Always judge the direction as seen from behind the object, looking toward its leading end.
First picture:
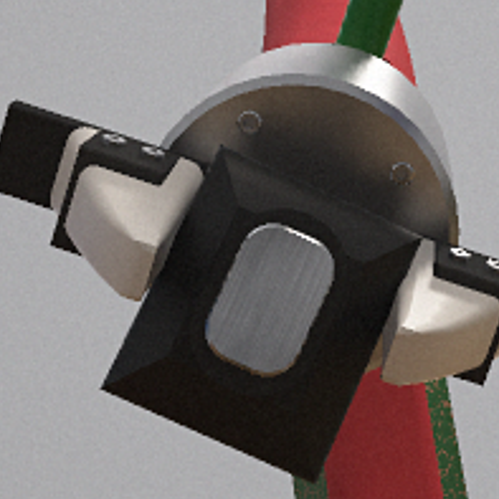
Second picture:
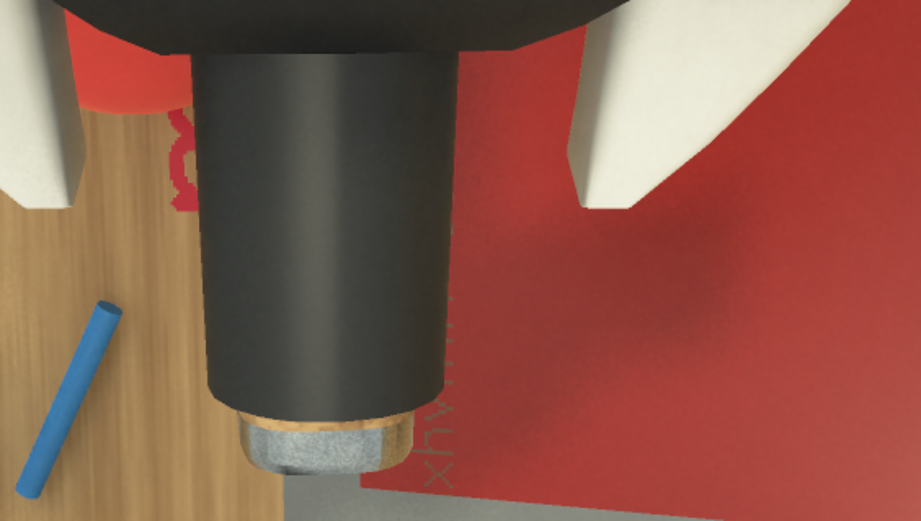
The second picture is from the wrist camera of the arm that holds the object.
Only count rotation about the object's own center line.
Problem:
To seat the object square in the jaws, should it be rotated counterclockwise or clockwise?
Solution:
Clockwise
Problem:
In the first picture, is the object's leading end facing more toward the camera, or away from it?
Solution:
Toward
